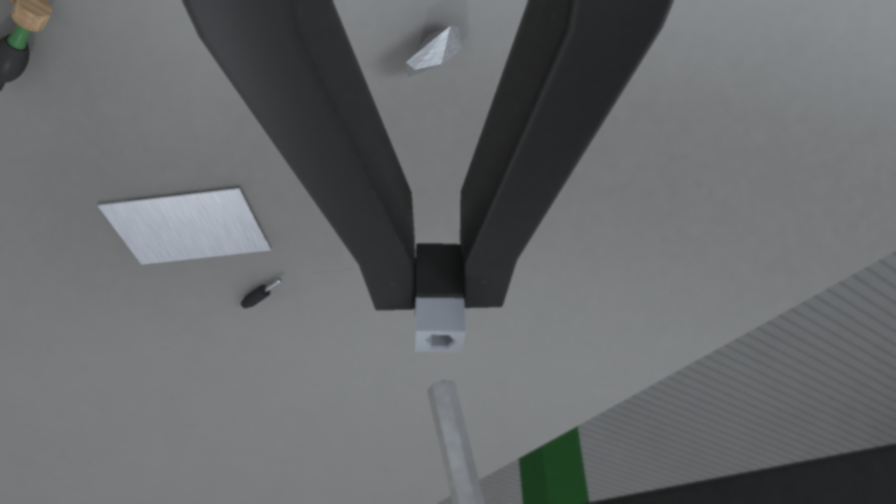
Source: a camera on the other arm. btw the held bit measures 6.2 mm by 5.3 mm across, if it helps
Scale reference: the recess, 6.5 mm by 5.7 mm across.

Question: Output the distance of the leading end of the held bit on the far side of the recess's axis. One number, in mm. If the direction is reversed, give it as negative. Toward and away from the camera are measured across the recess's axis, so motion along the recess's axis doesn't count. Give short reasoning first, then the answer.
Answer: Tip at (440, 384), recess at (439, 341)
Gap along the axis ≈ 10.3 mm
Pushed straight in, it lands at (439, 341)
Its miss has a component of 0.2 px to the near side
Scale that way ≈ 2.16 px/mm
Offset = 0.2 / 2.16 = 0.1 mm
=> -0.1
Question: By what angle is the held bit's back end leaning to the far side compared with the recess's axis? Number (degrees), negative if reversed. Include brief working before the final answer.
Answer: If it were straight, the held bit would be seen about 65° from end-on
It's seen about 72° from end-on
Its back end leans 72 - 65 = 7° to the far side, so its tip points to the near side
=> 7
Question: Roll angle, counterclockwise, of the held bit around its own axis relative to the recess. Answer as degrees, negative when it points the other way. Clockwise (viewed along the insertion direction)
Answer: 14
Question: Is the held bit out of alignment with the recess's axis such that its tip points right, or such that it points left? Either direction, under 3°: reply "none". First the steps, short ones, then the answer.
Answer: Tip at (440, 384)
20 mm back along its center line: (462, 479)
If it were straight, that would be at (442, 479)
The difference has a component of 20.4 px right
At about 5.07 px/mm, that's 20.4 / 5.07 = 4.0 mm
Its back end leans asin(4.0 / 20) = 12° that way, so its tip points left
=> Left
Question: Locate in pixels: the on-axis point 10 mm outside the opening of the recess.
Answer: (440, 383)
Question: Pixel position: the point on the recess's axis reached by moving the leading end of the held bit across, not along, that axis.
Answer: (440, 385)
